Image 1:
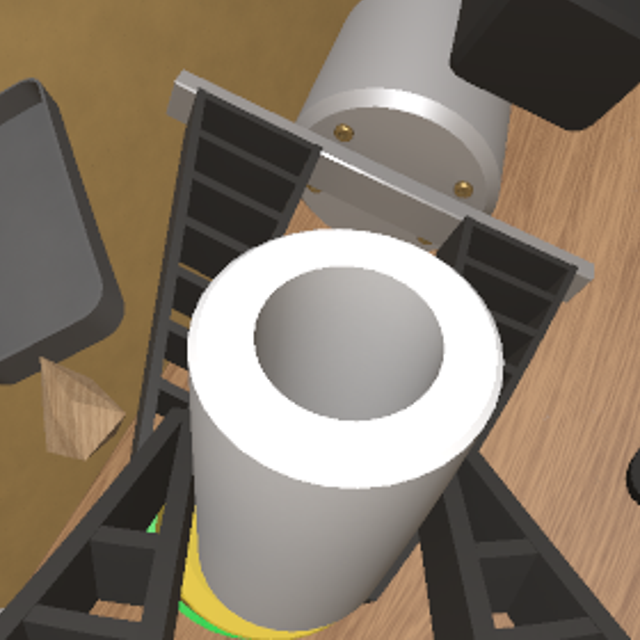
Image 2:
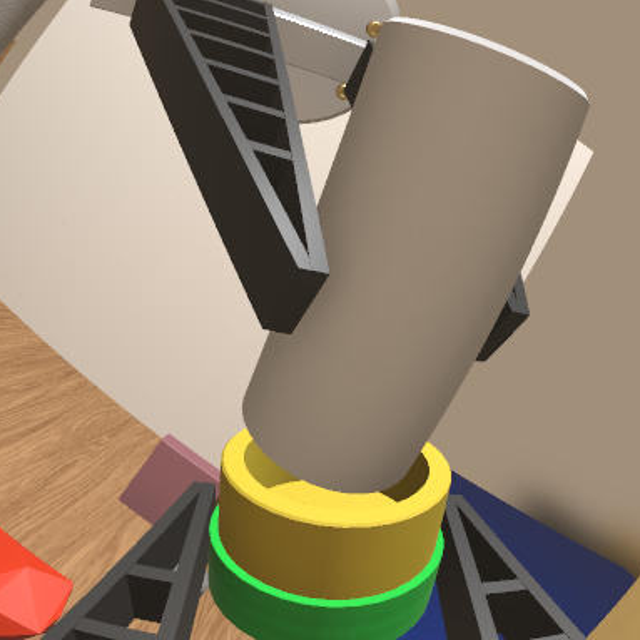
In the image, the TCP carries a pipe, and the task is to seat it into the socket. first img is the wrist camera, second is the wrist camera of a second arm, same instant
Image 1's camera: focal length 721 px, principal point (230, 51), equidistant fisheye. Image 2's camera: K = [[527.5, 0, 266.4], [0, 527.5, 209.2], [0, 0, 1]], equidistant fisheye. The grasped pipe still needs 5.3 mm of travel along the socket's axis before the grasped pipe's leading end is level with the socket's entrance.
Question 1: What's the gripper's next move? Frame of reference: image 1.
Swing the pipe's rear end 9° right and 18° down in the image, pivoting on its tip. Shift the pipe 1 mm left and 2 mm up in the image. Then push it straight in.
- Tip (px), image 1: (292, 545)
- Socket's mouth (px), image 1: (278, 534)
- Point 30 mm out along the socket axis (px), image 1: (335, 530)
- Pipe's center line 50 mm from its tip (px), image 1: (336, 393)
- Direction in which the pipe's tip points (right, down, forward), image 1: [-0.02, 0.84, 0.54]
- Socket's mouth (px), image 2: (337, 459)
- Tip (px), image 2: (329, 426)
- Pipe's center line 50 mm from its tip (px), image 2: (462, 128)
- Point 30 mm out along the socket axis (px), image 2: (356, 279)
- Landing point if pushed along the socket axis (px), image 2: (326, 454)
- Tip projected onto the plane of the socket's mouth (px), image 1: (284, 545)

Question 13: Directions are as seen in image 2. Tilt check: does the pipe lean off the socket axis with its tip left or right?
Left

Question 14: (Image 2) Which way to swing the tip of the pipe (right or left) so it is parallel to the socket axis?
Right
